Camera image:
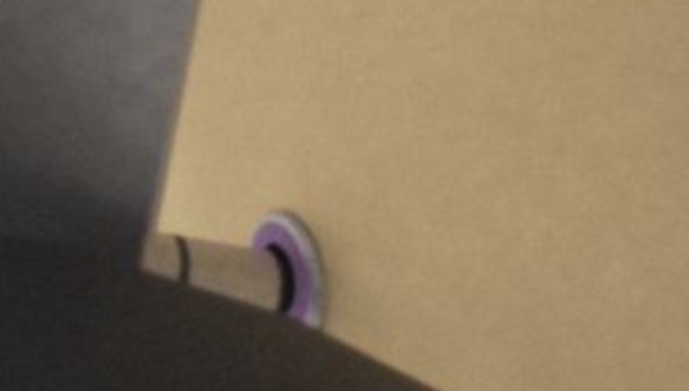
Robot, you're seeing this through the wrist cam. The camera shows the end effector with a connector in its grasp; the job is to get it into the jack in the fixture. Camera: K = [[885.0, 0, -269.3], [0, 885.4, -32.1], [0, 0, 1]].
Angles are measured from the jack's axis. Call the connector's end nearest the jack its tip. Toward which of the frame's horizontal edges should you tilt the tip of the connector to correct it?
Toward the top edge
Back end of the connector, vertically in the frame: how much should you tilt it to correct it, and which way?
6°, down
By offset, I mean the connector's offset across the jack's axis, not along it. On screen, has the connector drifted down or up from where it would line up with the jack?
Down
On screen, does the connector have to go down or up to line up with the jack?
Up
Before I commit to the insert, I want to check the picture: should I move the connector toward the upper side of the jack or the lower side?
Move it toward the upper side in the picture.
